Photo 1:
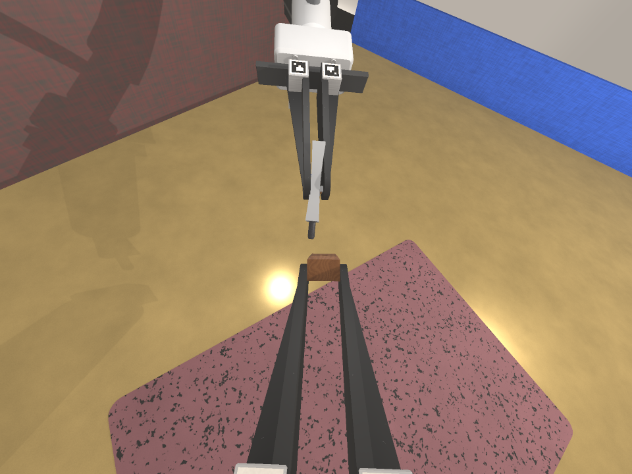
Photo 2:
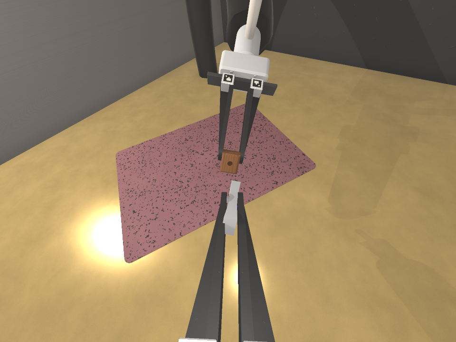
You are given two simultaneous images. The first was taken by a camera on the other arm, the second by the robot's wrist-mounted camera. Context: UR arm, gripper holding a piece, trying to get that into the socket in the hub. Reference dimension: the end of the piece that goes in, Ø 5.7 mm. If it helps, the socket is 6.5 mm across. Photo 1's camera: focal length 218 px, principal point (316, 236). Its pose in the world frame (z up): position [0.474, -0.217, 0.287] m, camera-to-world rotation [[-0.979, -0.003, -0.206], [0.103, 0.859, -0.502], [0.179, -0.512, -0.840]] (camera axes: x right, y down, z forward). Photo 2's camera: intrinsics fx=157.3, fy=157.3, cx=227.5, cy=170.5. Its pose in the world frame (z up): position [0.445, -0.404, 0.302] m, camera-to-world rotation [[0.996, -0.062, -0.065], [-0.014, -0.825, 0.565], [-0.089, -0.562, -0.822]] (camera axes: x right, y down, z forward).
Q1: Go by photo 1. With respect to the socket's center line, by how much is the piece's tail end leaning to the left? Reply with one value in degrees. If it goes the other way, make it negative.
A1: -5
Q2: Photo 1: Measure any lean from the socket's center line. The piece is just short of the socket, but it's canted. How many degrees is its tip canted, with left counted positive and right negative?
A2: +5°
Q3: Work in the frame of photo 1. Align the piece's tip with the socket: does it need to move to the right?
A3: Yes
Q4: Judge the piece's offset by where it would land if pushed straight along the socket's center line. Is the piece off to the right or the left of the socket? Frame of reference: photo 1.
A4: It's off to the left.
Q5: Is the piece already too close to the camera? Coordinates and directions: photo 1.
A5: No
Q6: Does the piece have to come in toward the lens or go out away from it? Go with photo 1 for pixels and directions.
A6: in
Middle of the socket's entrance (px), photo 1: (323, 254)
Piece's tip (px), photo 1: (310, 239)
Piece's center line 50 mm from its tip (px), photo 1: (316, 178)
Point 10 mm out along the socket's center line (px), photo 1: (323, 241)
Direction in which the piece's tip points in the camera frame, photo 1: [-0.09, 1.00, 0.01]
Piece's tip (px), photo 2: (235, 181)
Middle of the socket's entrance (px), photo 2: (229, 163)
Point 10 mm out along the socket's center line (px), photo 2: (229, 166)
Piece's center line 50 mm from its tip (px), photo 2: (232, 205)
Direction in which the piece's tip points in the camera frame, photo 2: [0.12, -0.40, 0.91]
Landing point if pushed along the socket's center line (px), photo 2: (235, 177)
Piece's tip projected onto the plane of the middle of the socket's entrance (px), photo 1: (310, 253)
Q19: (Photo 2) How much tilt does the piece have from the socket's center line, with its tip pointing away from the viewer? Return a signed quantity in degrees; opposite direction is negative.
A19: 1
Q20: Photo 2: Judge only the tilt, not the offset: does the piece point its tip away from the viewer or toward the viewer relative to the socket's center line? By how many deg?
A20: Away, 1°
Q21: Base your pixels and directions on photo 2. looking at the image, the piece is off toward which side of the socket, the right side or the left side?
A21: the right side
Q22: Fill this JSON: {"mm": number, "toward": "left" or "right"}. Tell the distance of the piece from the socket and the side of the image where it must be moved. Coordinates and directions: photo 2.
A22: {"mm": 7.6, "toward": "left"}
